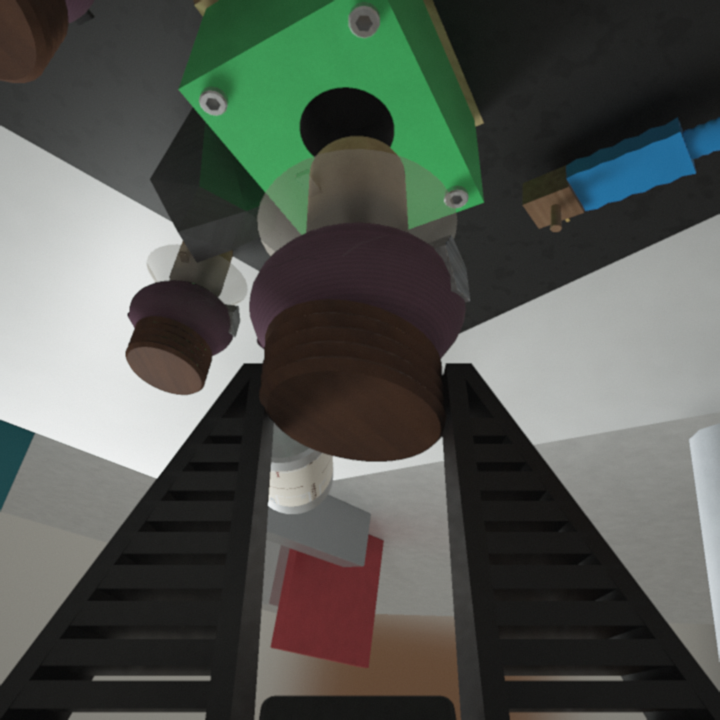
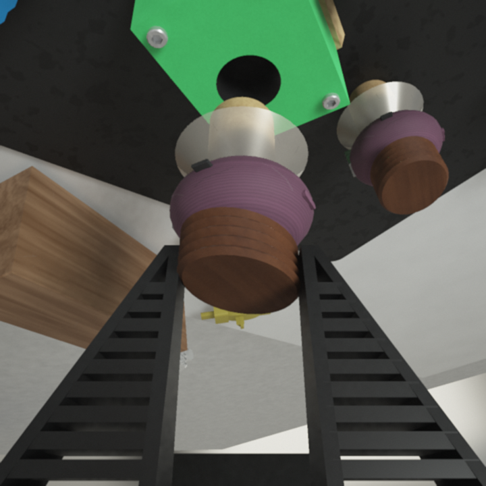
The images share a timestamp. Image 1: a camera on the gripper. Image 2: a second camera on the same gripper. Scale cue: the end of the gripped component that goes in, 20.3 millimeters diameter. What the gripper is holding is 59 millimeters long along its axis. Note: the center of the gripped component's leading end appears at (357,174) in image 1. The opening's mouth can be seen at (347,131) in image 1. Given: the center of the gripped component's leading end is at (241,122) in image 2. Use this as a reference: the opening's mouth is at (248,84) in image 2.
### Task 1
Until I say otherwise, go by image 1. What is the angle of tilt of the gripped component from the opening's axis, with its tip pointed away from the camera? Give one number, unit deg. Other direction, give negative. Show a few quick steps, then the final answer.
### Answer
Tip at (357,174)
50 mm back along its center line: (357,377)
If it were straight, that would be at (345,373)
The difference has a component of 3.5 px away from the camera
At about 3.12 px/mm, that's 3.5 / 3.12 = 1.1 mm
Its back end leans asin(1.1 / 50) = 1° that way, so its tip points toward the camera
So: -1

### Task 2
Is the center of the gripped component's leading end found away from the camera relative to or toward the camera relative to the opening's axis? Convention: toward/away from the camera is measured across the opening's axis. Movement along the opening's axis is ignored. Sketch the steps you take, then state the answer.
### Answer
Image 1: tip at (357,174), opening at (347,131)
Image 2: tip at (241,122), opening at (248,84)
Let g be the gap along the axis, d the offset away from image 1's camera, and s the offset to the right in image 1
s ≈ 2.9 mm
In image 1 it looks 8.3 mm out along the axis: 0.59 g + 0.81 d - 0.01 s = 8.3
In image 2 it looks 11.0 mm out along the axis: 0.62 g - 0.78 d - 0.11 s = 11.0
Solving: g = 16.3 mm, d = -1.6 mm
So: toward

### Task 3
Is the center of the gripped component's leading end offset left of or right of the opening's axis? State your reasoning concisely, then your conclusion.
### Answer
Tip at (357,174), opening at (347,131)
Gap along the axis ≈ 16.3 mm
Pushed straight in, it lands at (360,126)
Its miss has a component of 12.7 px right
Scale that way ≈ 4.37 px/mm
Offset = 12.7 / 4.37 = 2.9 mm
So: right
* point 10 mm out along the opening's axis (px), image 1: (344,159)
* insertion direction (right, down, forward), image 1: [0.04, -0.84, 0.54]
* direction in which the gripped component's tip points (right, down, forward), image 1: [0.00, -0.85, 0.52]
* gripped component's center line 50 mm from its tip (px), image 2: (241,258)
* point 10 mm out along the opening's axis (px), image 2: (250,104)
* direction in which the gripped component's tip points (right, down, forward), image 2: [0.00, -0.85, 0.52]
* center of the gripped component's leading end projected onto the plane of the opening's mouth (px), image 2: (239,87)

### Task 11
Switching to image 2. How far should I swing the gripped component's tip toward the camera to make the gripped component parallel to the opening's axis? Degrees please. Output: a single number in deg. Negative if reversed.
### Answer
2

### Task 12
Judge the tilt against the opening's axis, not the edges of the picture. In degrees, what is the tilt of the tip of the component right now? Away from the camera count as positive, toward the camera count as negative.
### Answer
+2°
